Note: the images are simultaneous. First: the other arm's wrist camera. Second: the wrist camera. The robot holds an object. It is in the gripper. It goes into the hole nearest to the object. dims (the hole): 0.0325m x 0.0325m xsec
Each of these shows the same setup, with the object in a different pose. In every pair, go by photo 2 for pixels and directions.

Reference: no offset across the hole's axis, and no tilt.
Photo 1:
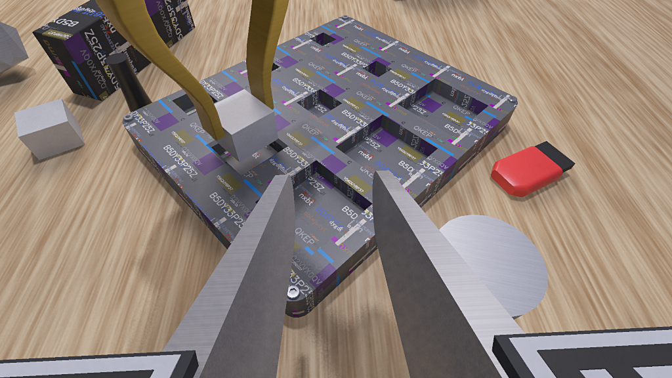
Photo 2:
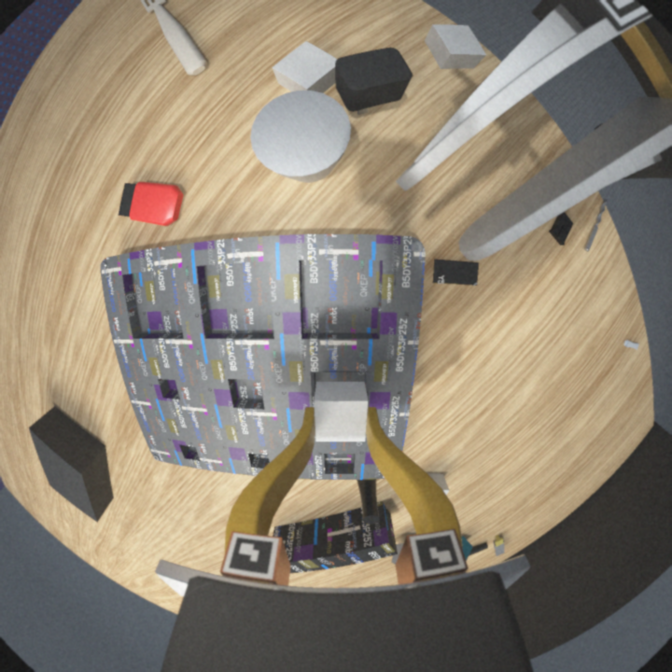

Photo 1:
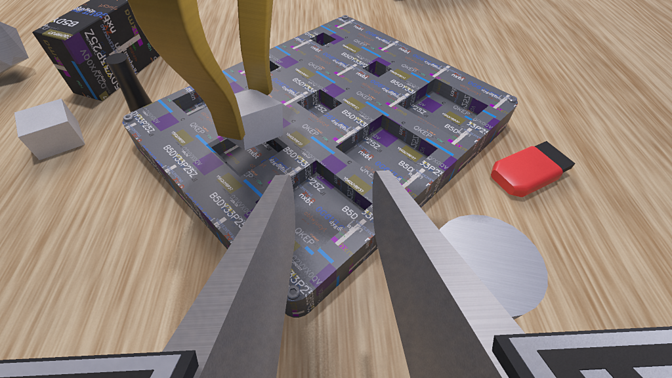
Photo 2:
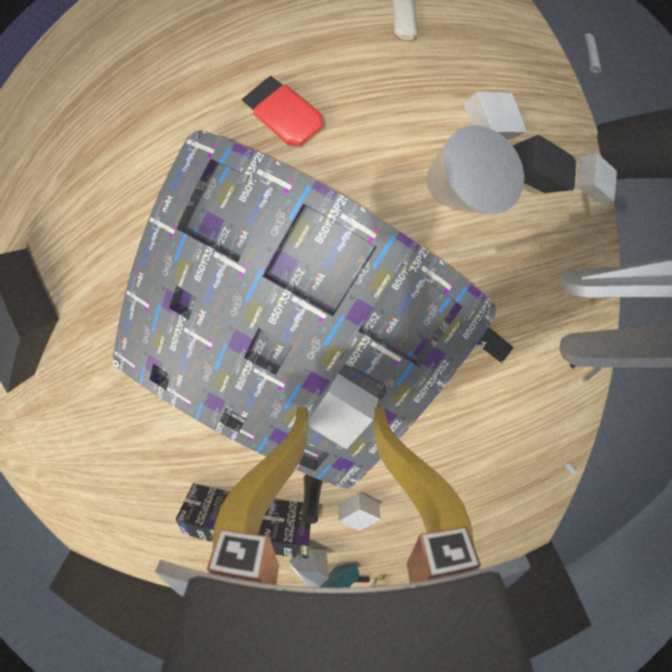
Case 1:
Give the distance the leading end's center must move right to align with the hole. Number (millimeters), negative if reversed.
5.3
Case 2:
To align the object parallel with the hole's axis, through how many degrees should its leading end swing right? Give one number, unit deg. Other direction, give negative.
-14
